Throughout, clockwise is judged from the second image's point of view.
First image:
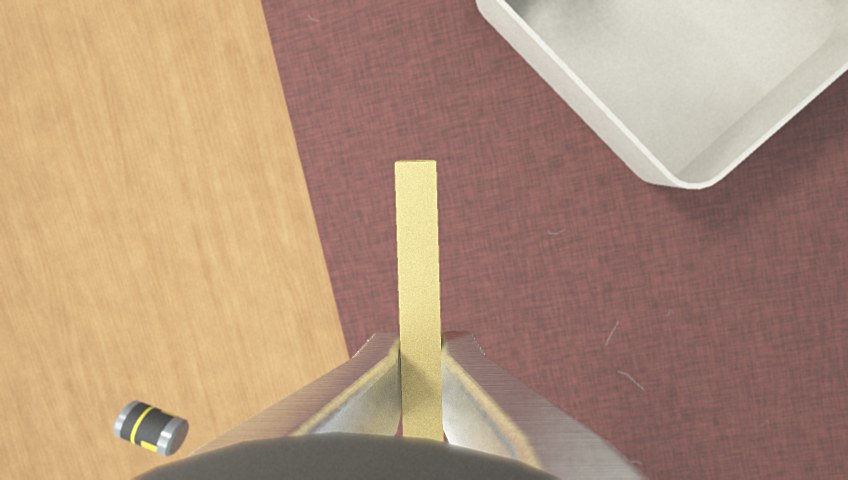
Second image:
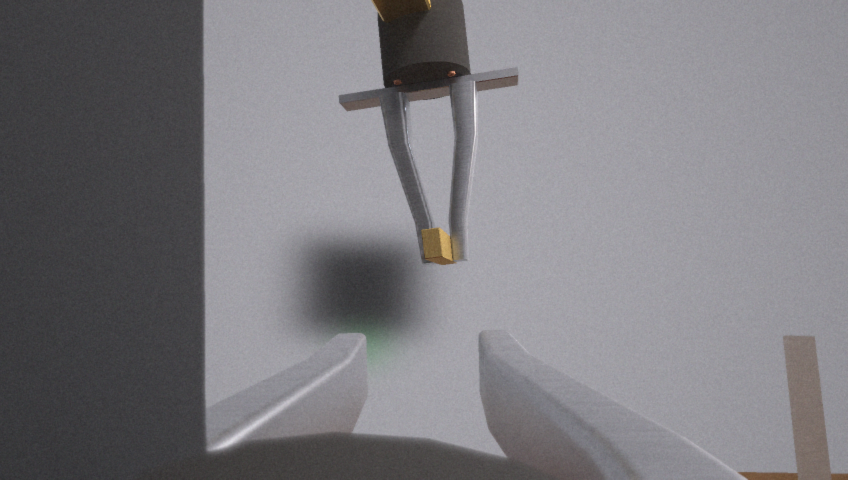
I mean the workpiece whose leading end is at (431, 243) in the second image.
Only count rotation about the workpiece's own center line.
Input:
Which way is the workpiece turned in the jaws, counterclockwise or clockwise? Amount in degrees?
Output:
2° counterclockwise
